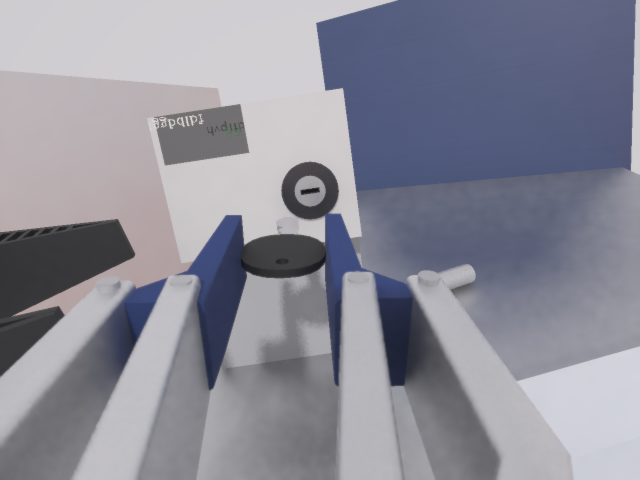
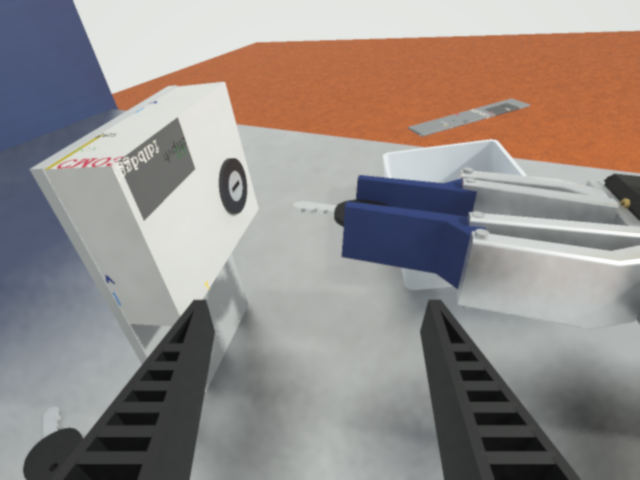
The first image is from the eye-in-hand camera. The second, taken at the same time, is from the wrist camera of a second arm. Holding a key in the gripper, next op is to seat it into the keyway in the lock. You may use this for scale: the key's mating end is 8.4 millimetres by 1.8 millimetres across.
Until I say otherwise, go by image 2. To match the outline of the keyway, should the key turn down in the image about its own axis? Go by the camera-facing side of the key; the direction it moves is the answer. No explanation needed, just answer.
yes
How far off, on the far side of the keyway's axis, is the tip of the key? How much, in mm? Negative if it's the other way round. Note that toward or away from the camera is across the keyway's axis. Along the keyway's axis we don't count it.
-6
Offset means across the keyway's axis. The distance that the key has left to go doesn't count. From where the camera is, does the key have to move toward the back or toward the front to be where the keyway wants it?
back
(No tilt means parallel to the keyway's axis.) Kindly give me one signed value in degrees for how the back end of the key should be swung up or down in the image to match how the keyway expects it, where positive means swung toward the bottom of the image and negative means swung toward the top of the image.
-8.5°
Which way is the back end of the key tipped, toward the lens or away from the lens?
Away from the lens
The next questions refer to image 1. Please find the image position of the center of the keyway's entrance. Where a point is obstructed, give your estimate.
(310, 191)
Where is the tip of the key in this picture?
(288, 219)
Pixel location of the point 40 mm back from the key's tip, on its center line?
(282, 264)
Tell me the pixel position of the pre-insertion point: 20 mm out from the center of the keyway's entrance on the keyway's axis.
(310, 197)
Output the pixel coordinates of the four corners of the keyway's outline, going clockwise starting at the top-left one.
(300, 190), (319, 187), (319, 192), (300, 195)
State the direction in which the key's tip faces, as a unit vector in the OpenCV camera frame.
[-0.03, -0.38, 0.93]
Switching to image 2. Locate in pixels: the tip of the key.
(293, 205)
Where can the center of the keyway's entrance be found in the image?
(235, 186)
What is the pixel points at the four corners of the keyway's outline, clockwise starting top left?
(238, 179), (239, 183), (233, 192), (231, 188)
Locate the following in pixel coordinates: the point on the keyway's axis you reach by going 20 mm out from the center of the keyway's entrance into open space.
(274, 184)
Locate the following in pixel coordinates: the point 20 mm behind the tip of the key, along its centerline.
(337, 211)
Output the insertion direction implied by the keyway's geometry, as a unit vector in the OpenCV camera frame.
[-0.97, 0.00, 0.26]
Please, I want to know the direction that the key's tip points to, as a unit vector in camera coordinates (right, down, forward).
[-0.97, -0.14, 0.18]
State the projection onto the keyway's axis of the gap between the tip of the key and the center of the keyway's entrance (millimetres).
31 mm
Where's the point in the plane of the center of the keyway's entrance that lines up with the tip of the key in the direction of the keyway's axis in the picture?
(231, 206)
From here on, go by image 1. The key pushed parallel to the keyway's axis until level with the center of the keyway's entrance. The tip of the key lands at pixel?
(291, 206)
